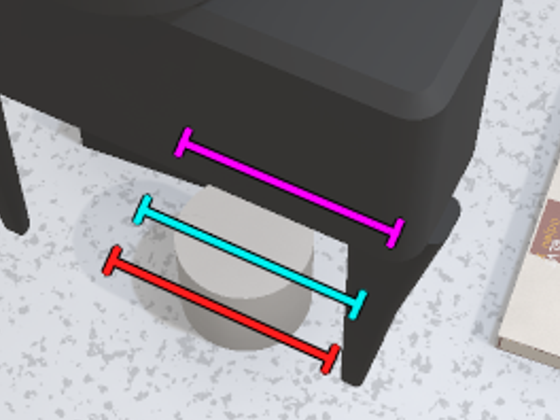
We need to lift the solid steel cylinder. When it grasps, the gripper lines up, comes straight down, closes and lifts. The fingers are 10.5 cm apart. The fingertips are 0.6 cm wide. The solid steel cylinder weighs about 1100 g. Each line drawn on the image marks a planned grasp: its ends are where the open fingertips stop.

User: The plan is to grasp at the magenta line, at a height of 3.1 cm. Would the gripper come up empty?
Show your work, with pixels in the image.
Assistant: Open fingertips: (183, 142) and (395, 233)
Way in: clear.
Between the pads: nothing. They close 0.8 cm to the side of it.
Answer: Yes.
